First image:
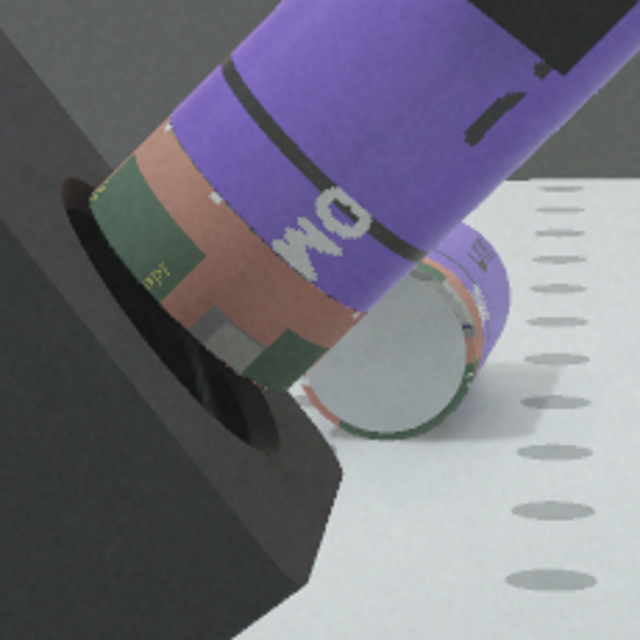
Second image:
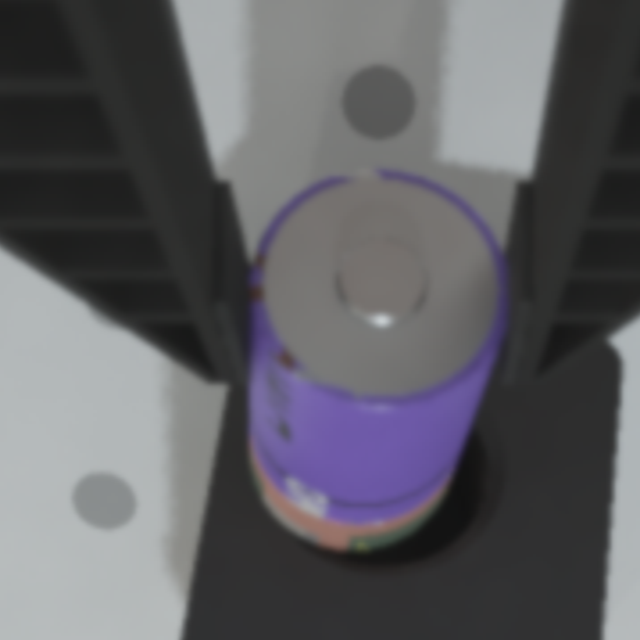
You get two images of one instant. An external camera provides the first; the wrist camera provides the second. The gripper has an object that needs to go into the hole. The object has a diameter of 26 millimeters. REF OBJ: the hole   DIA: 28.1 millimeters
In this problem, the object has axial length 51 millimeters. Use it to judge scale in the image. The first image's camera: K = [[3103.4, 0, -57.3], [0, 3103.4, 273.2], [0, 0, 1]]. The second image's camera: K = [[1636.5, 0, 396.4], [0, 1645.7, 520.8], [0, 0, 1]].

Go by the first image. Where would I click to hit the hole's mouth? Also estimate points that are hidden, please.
(171, 314)

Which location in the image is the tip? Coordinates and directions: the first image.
(187, 293)

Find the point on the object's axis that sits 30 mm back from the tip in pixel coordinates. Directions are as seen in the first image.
(415, 68)

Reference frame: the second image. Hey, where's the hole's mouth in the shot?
(383, 459)

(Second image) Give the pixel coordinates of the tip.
(351, 452)

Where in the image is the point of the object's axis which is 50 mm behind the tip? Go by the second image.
(381, 284)

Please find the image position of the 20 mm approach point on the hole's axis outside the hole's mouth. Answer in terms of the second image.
(396, 385)

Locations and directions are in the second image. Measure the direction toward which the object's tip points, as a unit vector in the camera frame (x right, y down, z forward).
[-0.09, 0.29, 0.95]

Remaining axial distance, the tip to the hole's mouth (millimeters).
1.6 mm

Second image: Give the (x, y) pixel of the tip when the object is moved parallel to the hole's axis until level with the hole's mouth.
(350, 457)

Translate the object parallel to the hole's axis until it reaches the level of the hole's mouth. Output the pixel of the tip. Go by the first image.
(174, 303)

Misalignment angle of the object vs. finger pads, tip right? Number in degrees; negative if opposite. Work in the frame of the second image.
-5

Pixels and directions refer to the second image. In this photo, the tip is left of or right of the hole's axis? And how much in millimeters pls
left, 4.2 mm

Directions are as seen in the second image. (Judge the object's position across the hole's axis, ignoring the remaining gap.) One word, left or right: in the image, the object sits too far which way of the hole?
left

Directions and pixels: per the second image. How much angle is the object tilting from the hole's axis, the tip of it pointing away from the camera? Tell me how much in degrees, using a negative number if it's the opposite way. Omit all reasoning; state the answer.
7

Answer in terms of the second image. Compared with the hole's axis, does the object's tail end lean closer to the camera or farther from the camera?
closer

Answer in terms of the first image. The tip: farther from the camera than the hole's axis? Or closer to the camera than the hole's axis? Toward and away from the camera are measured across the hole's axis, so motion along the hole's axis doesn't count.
farther

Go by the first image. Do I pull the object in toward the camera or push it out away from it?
Pull it in toward the camera, 4.2 mm.

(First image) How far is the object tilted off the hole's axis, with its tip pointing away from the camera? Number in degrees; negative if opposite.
1

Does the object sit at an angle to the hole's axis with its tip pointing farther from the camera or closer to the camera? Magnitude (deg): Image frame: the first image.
farther, 1°
